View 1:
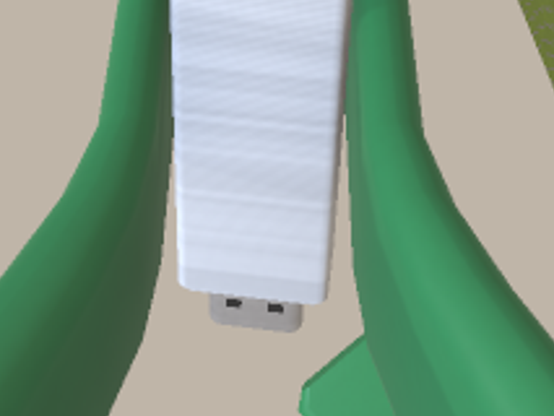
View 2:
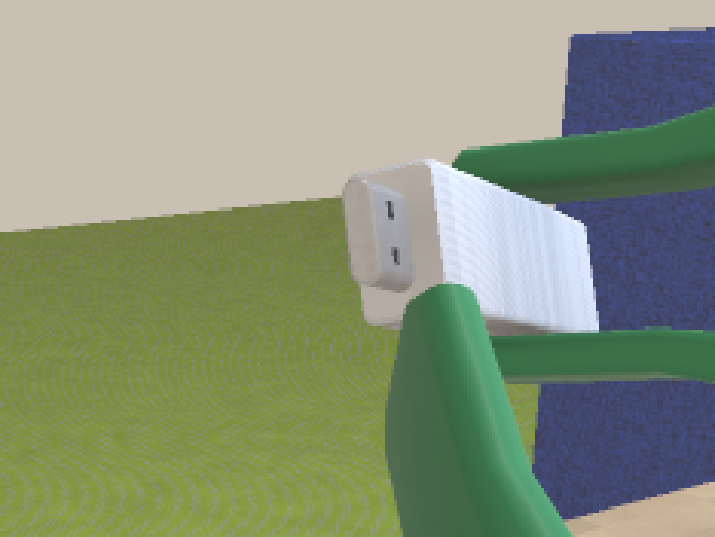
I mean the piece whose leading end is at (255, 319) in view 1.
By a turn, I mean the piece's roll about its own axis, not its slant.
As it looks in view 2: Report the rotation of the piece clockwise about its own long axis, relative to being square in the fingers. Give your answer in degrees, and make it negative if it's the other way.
-6
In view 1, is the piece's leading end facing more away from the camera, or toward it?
away
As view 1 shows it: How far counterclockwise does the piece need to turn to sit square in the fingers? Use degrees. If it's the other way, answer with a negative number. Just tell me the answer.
6
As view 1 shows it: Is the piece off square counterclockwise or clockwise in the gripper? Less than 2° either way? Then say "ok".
clockwise
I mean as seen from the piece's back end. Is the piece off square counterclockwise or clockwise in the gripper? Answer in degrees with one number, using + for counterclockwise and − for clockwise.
-6
